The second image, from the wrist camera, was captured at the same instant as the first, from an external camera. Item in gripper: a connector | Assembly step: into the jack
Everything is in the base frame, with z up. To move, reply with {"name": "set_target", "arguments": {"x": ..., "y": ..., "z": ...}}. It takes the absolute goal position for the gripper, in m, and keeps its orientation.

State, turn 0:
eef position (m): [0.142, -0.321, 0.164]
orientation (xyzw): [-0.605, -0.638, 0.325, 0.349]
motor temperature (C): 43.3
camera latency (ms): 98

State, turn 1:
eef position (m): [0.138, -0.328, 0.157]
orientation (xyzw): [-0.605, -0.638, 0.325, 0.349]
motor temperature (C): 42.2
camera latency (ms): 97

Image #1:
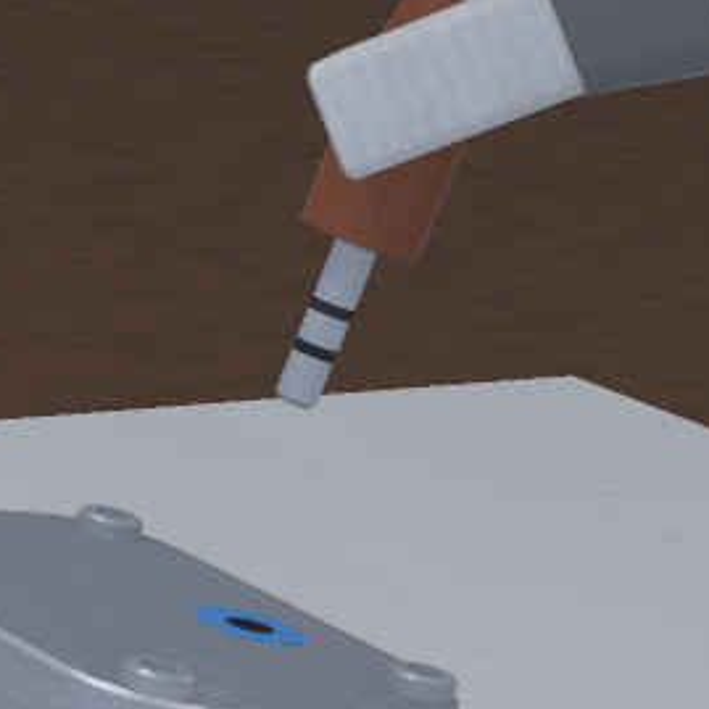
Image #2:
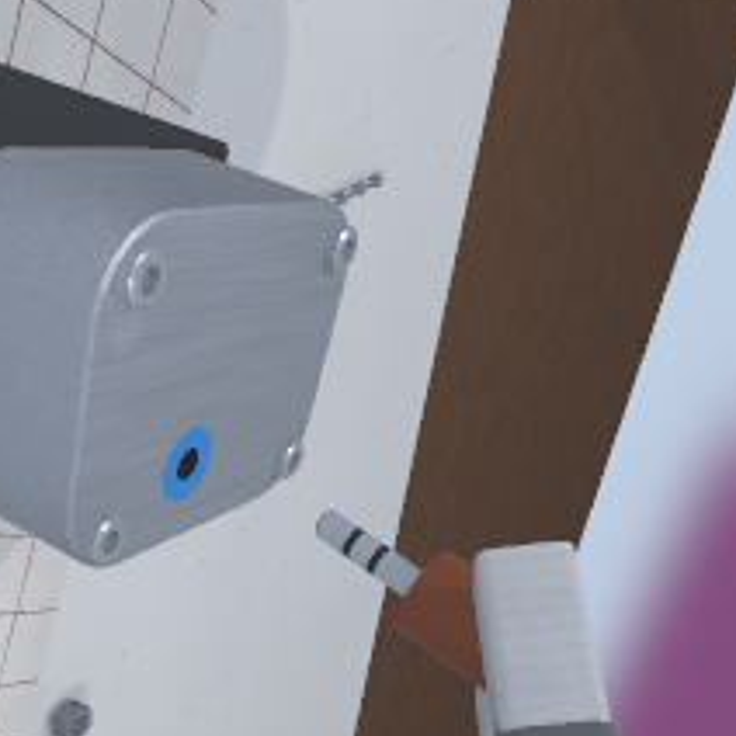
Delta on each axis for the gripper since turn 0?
[-0.004, -0.007, -0.007]
